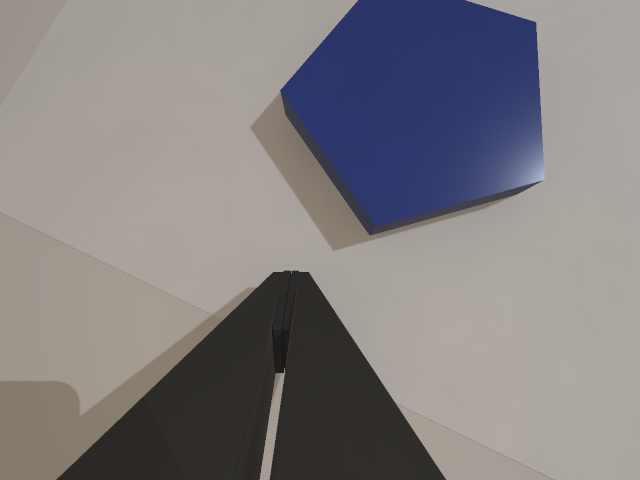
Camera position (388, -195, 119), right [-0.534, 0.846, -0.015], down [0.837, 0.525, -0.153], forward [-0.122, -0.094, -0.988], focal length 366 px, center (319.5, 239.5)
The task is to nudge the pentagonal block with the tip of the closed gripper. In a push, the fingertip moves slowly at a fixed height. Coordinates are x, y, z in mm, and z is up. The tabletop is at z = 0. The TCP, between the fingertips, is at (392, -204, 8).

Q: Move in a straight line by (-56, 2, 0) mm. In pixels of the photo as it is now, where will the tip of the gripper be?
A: (392, 143)

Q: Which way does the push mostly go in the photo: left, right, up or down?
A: up

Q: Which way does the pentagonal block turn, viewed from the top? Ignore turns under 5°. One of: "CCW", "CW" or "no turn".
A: no turn

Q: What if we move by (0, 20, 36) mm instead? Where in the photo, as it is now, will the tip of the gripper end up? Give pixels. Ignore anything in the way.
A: (359, 340)
